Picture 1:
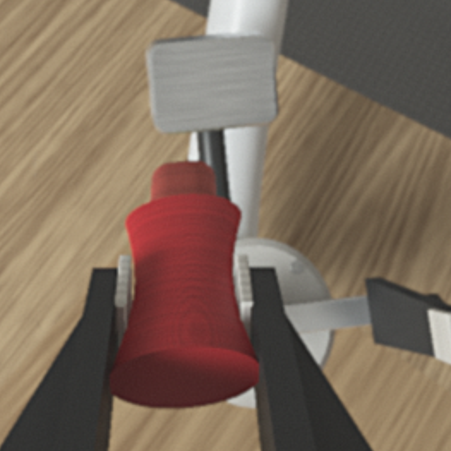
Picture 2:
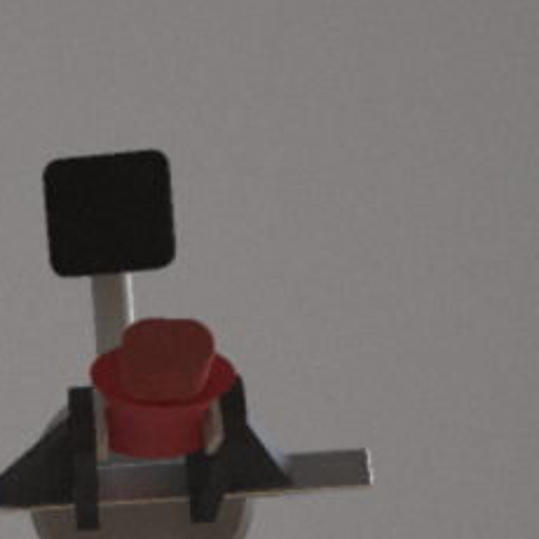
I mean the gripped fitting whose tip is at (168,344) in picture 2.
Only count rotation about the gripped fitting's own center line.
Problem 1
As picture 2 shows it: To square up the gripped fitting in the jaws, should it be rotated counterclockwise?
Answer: yes
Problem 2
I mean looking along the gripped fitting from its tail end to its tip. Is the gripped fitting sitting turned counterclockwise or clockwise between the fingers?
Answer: counterclockwise
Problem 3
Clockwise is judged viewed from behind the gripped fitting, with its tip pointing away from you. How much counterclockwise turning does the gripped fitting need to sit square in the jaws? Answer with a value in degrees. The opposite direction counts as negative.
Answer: -6
